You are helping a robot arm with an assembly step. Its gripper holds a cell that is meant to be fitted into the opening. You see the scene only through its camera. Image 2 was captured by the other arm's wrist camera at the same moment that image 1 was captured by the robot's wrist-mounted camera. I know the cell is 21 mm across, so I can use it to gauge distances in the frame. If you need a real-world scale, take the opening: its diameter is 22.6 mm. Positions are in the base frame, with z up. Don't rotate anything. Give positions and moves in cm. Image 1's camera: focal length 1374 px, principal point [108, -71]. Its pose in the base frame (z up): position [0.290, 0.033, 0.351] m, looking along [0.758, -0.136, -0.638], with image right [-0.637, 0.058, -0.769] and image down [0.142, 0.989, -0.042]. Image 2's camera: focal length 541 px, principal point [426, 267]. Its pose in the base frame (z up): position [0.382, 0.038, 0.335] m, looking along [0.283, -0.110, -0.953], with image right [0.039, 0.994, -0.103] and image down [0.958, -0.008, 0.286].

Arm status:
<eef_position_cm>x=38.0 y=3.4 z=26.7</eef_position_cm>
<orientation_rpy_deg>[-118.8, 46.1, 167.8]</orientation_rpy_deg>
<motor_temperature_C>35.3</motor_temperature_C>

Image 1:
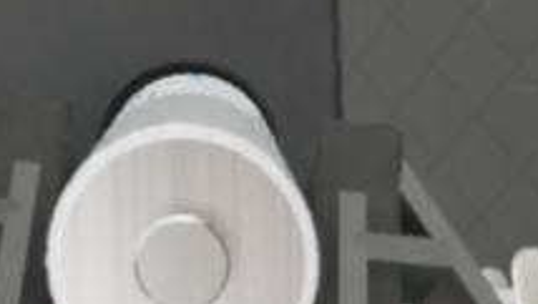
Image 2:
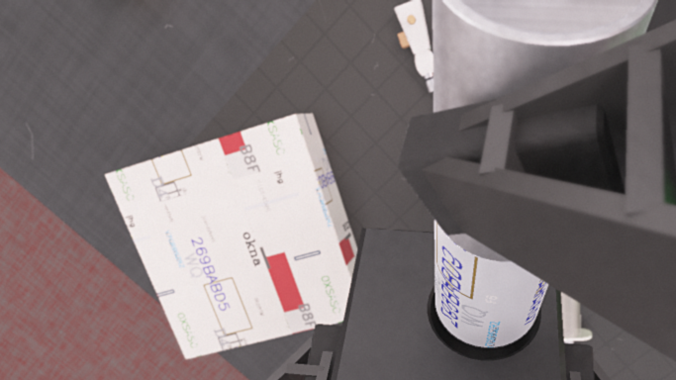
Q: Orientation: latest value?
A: [-118.8, 46.1, 167.8]
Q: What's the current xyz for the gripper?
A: x=38.0 y=3.4 z=26.7
